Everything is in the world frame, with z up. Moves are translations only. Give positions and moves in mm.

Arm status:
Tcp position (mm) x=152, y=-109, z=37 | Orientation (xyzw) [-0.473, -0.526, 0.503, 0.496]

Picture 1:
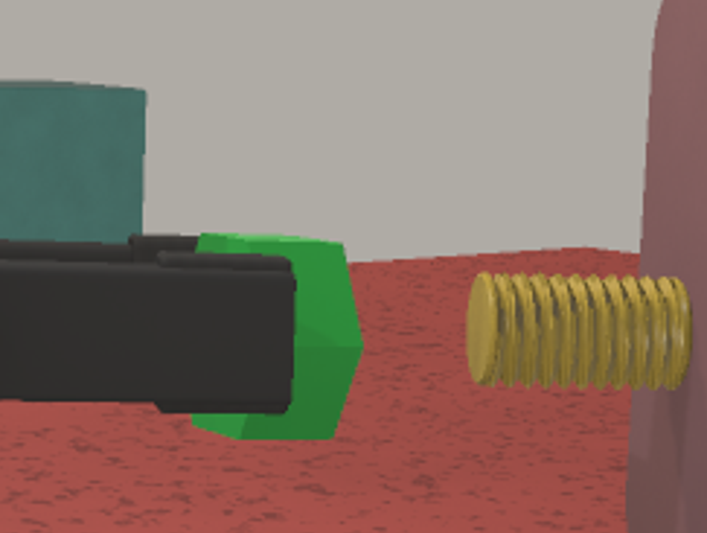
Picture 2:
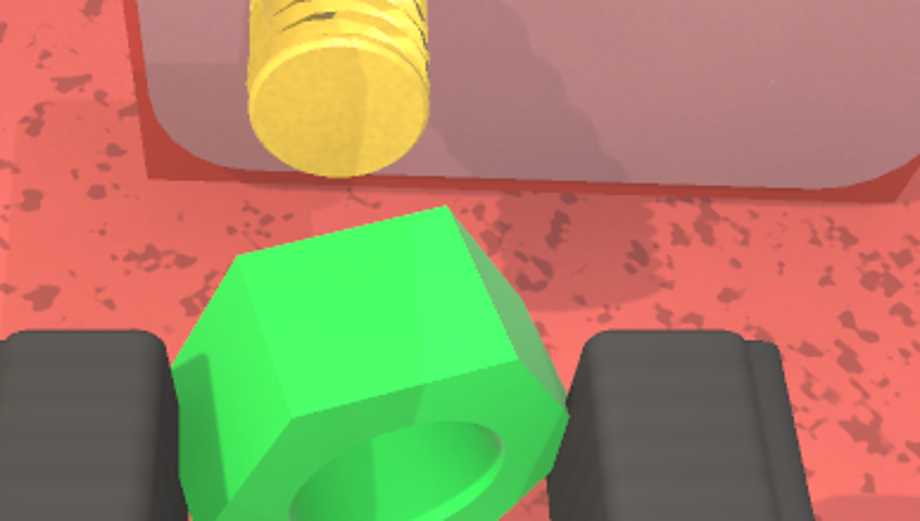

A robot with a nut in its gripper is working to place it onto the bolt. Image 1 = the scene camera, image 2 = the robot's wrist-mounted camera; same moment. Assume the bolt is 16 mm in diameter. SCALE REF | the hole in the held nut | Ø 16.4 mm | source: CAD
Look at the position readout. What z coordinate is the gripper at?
37
